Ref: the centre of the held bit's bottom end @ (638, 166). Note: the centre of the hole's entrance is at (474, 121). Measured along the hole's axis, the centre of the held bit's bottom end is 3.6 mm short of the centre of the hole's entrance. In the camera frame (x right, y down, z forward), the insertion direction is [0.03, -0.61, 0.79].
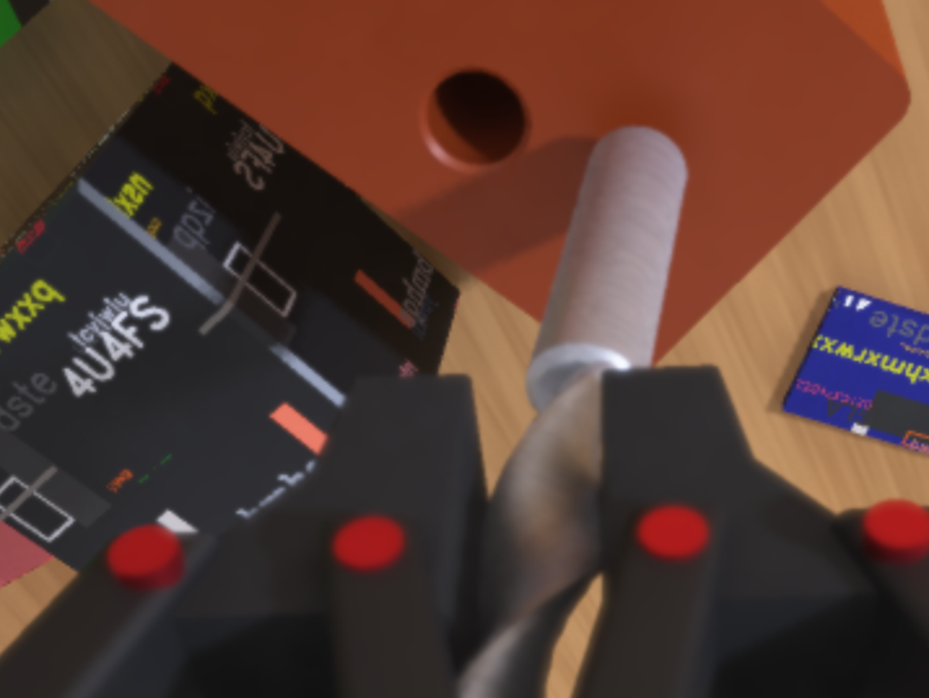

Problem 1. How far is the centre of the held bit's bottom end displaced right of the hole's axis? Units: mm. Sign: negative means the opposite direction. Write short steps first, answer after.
Leading end at (638, 166), hole at (474, 121)
Gap along the axis ≈ 3.6 mm
Pushed straight in, it lands at (639, 152)
Its miss has a component of 167.8 px right
Scale that way ≈ 8.93 px/mm
Offset = 167.8 / 8.93 = 18.8 mm
Answer: 18.8
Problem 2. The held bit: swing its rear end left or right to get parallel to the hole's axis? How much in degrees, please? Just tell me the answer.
right, 4°
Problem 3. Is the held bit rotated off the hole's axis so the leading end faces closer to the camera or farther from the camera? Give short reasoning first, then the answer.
Leading end at (638, 166)
50 mm back along its center line: (565, 466)
If it were straight, that would be at (616, 422)
The difference has a component of 56.1 px farther from the camera
At about 9.66 px/mm, that's 56.1 / 9.66 = 5.8 mm
Its rear end leans asin(5.8 / 50) = 7° that way, so its leading end points closer to the camera
Answer: closer
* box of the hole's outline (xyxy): [425, 73, 524, 168]
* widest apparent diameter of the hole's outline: 102 px
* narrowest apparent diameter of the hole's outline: 91 px
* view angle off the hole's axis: 24°
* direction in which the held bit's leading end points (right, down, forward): [0.12, -0.68, 0.72]
